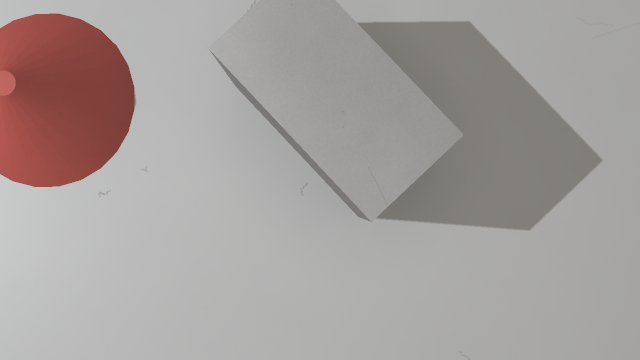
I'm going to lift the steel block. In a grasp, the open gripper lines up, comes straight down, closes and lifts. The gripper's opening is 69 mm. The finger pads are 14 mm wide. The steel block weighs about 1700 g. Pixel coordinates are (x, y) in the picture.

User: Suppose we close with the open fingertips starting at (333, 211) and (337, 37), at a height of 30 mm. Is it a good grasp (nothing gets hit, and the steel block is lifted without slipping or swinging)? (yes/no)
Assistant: no
